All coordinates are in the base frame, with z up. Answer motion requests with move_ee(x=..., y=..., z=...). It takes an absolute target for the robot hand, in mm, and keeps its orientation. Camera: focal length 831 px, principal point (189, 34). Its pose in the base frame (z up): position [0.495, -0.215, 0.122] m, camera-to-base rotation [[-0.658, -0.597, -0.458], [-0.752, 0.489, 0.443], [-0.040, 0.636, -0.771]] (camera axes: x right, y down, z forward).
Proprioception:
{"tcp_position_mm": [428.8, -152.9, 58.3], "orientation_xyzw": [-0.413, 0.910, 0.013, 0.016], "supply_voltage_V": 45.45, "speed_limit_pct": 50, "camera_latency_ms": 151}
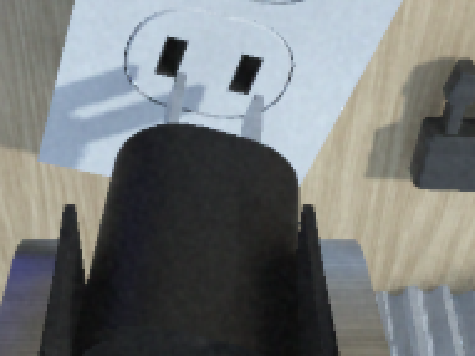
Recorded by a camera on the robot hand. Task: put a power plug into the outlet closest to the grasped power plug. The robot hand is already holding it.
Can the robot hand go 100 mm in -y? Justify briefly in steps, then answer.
Now at [428.8, -152.9, 58.3]
Move by [0.0, -100.0, 0.0]
x: 428.8 + 0.0 = 428.8
y: -152.9 - 100.0 = -252.9
z: 58.3 + 0.0 = 58.3
Answer: move_ee(x=428.8, y=-252.9, z=58.3)
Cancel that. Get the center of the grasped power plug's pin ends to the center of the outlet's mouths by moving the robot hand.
move_ee(x=430.6, y=-152.8, z=52.8)
